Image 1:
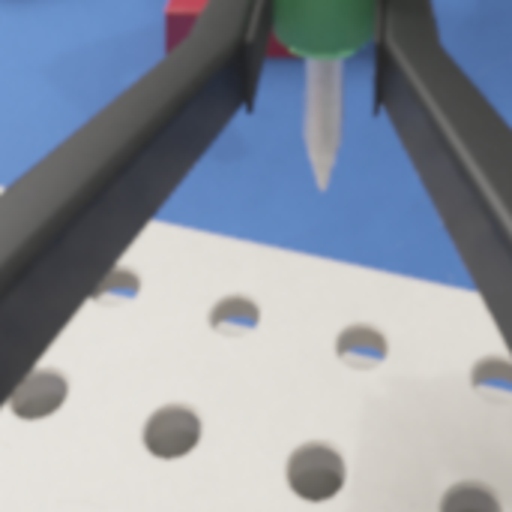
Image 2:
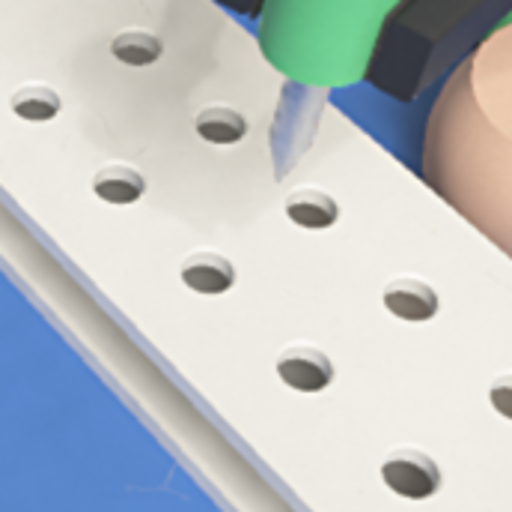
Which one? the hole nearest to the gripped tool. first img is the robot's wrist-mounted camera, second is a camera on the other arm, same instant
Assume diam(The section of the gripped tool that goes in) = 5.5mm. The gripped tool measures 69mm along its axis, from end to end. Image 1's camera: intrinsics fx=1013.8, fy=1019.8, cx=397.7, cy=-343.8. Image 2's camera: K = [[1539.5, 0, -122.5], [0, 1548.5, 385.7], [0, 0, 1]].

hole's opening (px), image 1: (363, 345)
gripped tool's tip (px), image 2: (278, 181)
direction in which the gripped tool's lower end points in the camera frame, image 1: [-0.03, 0.99, 0.15]
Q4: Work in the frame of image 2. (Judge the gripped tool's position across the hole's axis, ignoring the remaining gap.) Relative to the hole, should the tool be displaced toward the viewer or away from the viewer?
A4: Away from the viewer
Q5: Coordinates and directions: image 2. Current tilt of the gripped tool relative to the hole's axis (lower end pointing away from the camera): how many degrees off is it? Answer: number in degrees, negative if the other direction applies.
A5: 0.0
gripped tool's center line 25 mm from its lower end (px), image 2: (321, 36)
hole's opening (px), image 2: (208, 270)
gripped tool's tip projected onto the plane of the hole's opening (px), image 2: (244, 294)
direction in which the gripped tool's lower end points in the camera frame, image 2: [0.02, 0.54, 0.84]
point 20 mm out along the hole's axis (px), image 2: (232, 177)
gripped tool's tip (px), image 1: (322, 188)
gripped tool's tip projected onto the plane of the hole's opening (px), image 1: (320, 342)
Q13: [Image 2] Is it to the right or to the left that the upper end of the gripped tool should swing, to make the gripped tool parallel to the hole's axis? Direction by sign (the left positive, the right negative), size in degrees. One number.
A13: 0.0
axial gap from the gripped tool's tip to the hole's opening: 24.3 mm
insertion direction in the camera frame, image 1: [-0.03, 0.99, 0.15]
